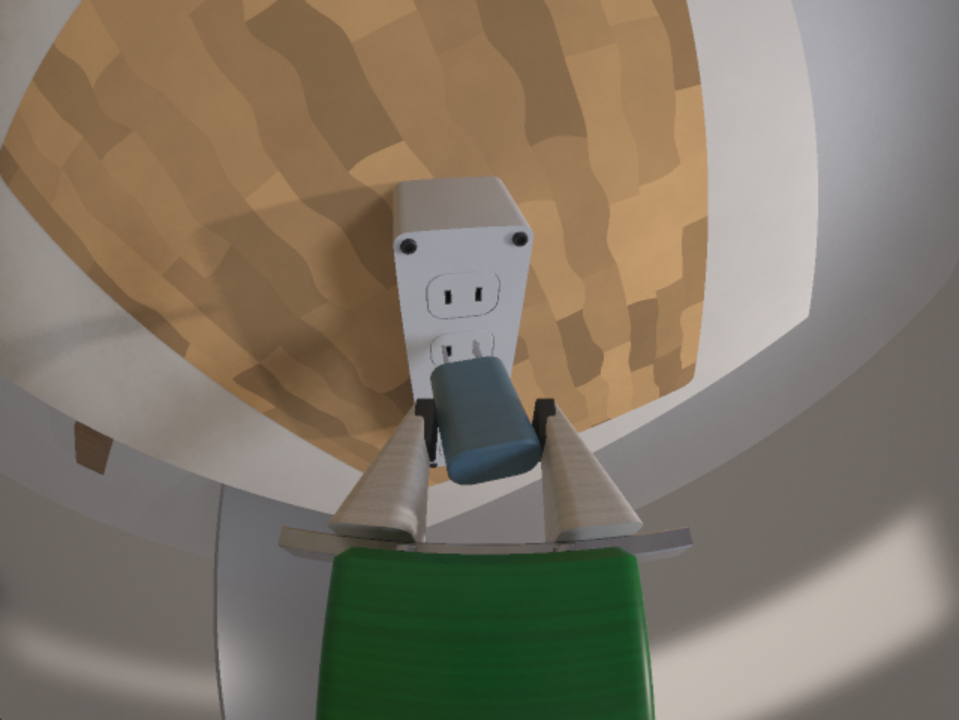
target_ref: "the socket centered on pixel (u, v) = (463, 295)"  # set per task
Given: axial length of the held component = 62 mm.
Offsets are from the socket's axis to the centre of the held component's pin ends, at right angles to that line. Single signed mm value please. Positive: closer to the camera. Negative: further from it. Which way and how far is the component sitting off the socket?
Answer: -13.1
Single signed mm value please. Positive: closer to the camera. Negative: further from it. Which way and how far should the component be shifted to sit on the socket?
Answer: 13.1
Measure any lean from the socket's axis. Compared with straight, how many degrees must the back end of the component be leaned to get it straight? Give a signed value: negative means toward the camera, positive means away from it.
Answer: +15°
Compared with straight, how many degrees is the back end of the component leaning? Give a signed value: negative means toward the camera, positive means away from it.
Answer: -15°
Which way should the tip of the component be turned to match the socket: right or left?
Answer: Right
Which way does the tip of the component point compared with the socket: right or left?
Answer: Left
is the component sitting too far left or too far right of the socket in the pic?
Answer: too far left
